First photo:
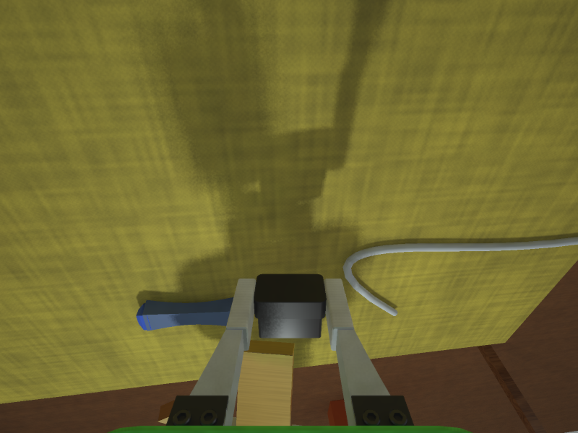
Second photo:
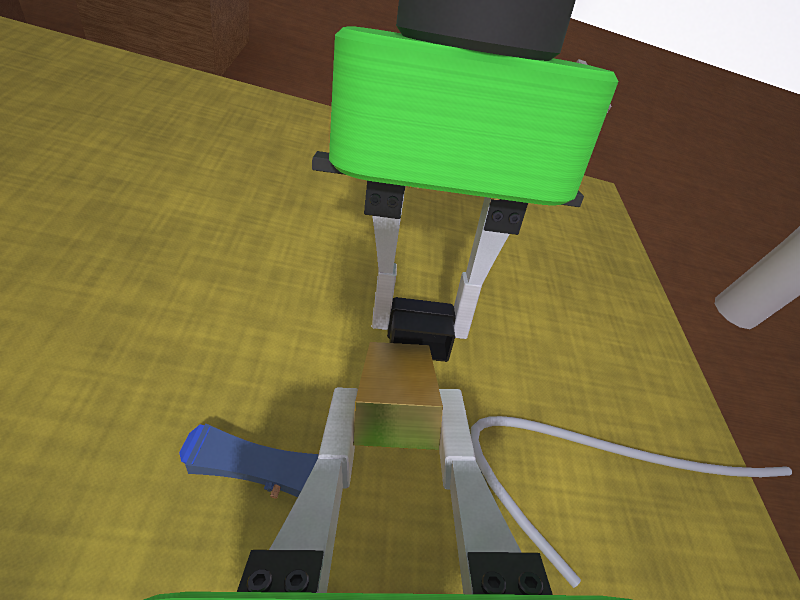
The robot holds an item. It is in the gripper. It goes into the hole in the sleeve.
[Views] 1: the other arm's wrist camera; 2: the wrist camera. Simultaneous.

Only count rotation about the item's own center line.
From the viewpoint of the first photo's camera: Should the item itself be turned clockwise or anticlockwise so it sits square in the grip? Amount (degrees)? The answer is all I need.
3° clockwise
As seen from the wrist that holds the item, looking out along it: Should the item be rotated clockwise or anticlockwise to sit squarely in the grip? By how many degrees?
3° anticlockwise
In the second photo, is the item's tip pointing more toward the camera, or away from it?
Away
